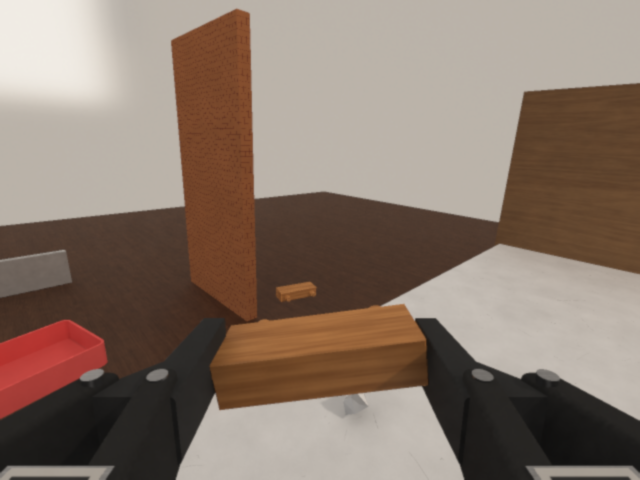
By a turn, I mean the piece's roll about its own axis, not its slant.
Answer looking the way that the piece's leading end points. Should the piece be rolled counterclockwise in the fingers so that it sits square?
No
